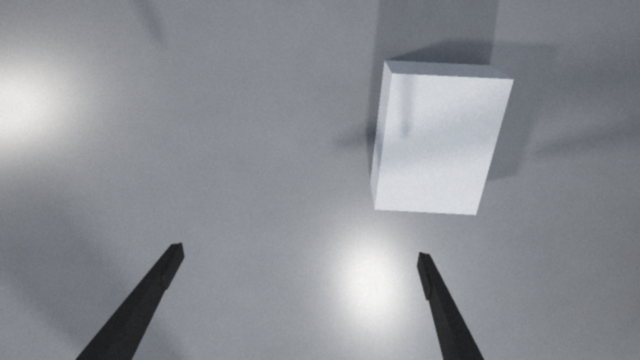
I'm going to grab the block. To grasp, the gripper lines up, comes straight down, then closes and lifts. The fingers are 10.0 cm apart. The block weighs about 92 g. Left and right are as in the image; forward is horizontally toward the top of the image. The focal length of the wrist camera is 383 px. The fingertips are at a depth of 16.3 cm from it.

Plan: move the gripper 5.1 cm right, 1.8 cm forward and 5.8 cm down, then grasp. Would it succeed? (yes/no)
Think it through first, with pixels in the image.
Open fingertips: (309, 157) and (497, 163)
Their height above the table: 0.9 cm
Way in: clear.
The fingers overlap it by 2.0 cm from their tips.
Width at the pads: 5.2 cm
Once gripped, the pads press on it about 5° from head-on.
Weight: about 92 g
Center of mass: (431, 138), 1.5 cm horizontally from the middle of where it's gripped
The pads can hold that.
Answer: yes

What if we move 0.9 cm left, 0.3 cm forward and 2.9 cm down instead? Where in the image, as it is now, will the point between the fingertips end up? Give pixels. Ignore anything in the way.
(286, 211)

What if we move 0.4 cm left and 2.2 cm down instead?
(295, 223)
